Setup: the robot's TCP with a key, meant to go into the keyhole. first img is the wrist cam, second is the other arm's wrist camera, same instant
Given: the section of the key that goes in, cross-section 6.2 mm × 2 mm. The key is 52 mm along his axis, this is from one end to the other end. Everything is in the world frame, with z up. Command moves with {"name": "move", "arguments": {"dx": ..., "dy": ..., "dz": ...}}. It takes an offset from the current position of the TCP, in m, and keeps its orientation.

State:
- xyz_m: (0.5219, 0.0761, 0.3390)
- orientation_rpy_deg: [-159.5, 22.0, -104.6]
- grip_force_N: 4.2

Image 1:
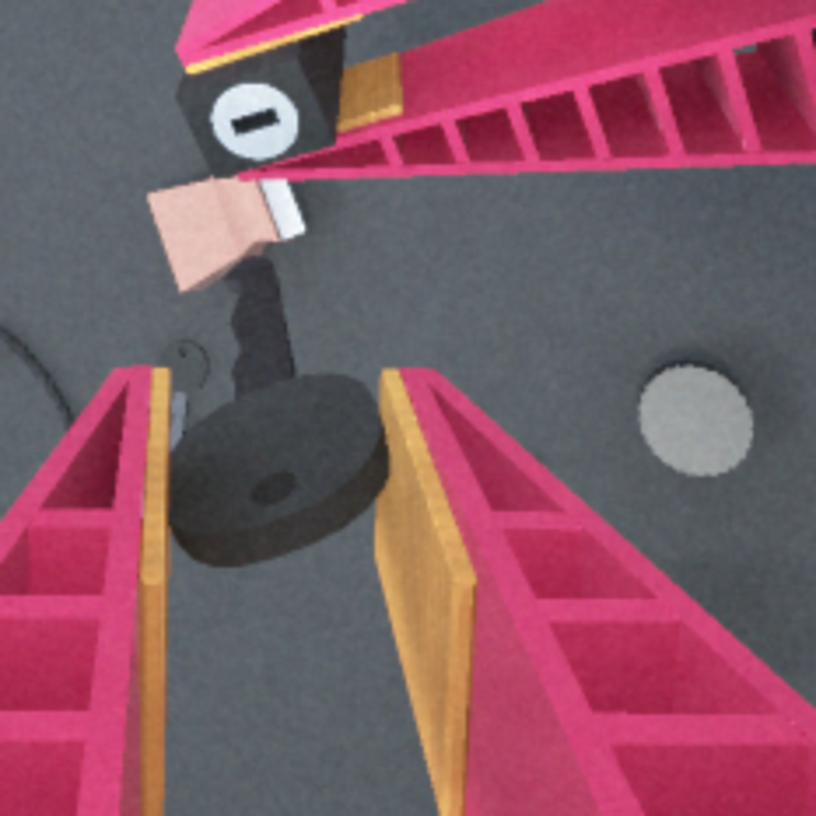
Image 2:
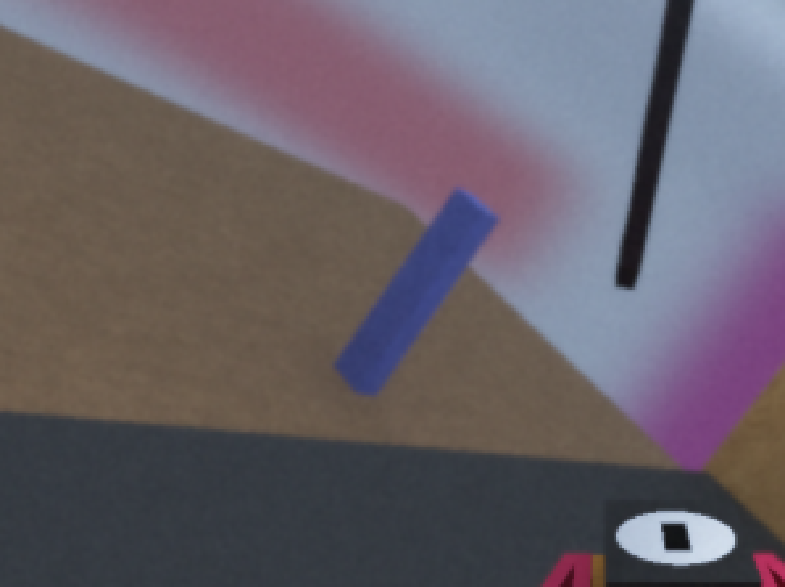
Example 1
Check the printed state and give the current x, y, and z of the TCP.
(0.5219, 0.0761, 0.3390)
